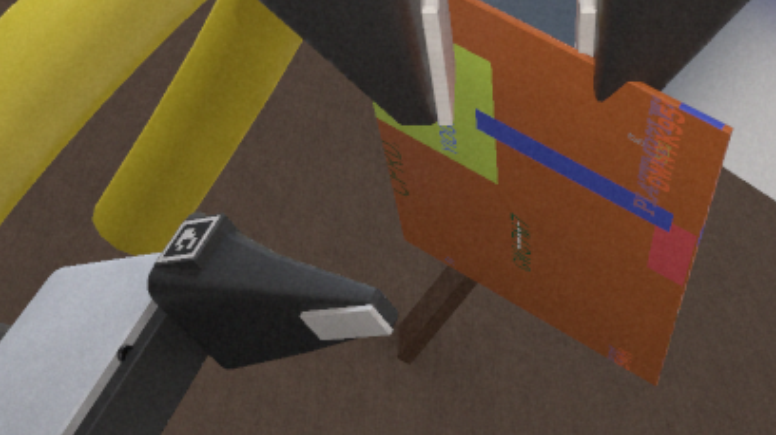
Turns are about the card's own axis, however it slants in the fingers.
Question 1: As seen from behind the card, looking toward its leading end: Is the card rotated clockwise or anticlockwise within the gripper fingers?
clockwise

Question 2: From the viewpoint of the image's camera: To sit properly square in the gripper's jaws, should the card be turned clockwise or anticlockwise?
anticlockwise

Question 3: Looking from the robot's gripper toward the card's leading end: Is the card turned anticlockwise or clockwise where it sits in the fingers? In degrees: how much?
31.7° clockwise

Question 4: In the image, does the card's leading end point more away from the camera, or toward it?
away

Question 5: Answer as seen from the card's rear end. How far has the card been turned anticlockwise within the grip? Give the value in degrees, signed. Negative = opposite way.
-31.7
